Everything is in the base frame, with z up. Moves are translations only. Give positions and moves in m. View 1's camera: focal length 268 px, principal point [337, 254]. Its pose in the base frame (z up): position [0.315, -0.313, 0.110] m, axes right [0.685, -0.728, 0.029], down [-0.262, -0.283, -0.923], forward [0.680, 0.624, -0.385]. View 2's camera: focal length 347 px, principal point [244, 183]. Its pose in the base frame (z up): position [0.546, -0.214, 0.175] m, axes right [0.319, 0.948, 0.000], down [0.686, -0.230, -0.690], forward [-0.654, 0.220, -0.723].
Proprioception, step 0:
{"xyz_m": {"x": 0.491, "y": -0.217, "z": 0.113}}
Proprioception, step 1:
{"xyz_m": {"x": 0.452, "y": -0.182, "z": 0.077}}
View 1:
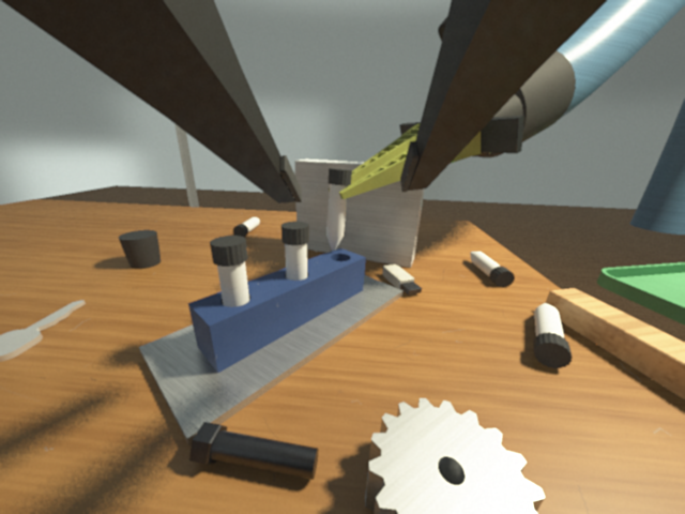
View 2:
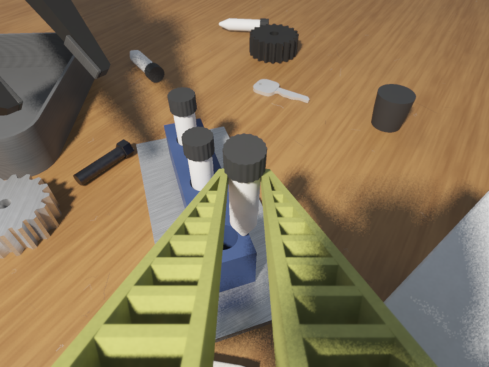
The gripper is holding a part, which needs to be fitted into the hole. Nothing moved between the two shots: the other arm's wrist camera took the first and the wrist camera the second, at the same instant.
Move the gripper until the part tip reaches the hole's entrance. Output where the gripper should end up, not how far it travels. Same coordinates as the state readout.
{"x": 0.449, "y": -0.192, "z": 0.074}
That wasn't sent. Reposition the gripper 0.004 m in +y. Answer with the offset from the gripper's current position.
{"x": 0.000, "y": 0.004, "z": 0.000}
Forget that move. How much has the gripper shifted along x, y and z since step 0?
{"x": -0.039, "y": 0.035, "z": -0.036}
